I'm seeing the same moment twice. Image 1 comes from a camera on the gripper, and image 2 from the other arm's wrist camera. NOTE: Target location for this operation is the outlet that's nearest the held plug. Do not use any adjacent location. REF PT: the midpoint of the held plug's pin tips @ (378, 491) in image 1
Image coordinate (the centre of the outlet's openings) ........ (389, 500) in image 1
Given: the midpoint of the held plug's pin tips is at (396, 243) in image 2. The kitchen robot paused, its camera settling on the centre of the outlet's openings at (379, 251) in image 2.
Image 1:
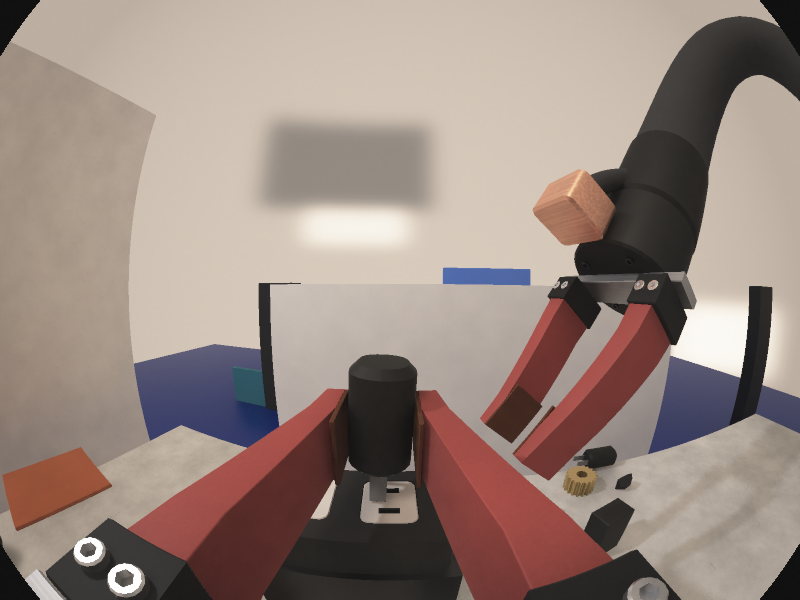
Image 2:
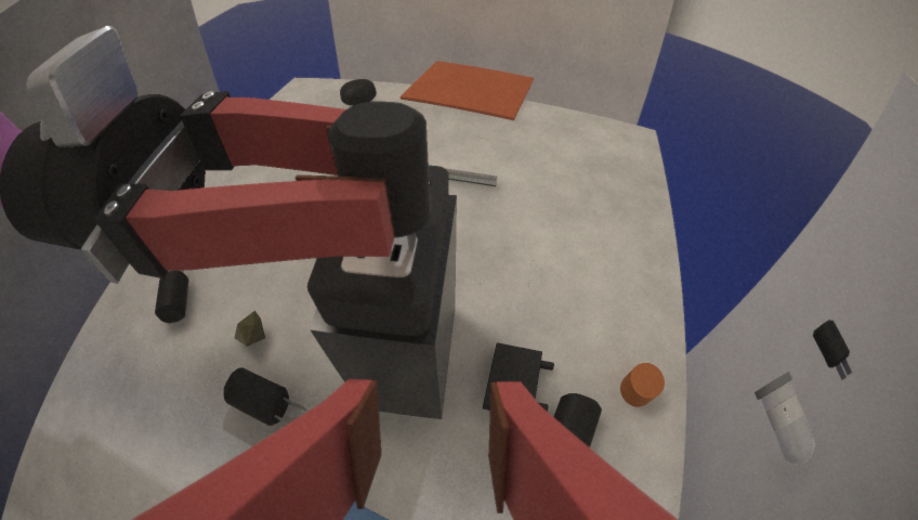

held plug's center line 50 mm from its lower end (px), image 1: (383, 376)
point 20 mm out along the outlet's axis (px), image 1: (388, 459)
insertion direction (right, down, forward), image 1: [-0.01, 1.00, 0.04]
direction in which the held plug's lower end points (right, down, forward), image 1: [-0.05, 1.00, 0.03]
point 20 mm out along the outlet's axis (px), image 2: (371, 213)
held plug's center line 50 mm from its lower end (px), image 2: (377, 134)
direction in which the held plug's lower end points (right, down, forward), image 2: [-0.02, 0.57, 0.82]
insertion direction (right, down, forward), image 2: [-0.02, 0.61, 0.79]
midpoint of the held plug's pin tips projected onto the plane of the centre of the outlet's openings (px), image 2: (396, 243)
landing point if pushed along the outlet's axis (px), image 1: (378, 491)
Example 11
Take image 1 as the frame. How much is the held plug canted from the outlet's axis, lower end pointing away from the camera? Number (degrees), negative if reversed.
0
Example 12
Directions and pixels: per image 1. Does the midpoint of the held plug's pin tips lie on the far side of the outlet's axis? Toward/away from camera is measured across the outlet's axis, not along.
yes
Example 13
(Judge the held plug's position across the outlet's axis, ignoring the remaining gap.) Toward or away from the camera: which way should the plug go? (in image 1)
Toward the camera
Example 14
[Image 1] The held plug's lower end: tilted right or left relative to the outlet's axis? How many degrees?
left, 3°
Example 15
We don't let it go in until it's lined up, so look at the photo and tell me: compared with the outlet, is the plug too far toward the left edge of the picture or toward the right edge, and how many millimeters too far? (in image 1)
Toward the left edge, 4.1 mm
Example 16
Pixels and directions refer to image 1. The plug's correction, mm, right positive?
4.1 mm
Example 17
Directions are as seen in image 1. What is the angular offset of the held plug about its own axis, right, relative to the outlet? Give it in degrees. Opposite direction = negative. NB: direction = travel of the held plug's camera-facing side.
-1
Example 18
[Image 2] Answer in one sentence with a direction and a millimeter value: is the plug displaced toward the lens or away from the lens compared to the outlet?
It is displaced 2.0 mm away from the lens.
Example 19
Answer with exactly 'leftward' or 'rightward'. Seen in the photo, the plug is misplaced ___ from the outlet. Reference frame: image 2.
rightward
